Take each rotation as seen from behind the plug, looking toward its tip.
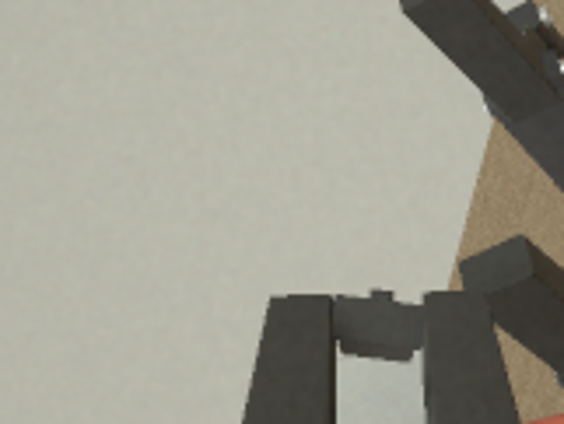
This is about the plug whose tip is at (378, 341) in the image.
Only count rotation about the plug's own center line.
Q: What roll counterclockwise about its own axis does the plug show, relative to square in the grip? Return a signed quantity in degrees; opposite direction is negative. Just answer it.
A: -9

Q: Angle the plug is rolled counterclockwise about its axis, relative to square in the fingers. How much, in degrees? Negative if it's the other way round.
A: -9
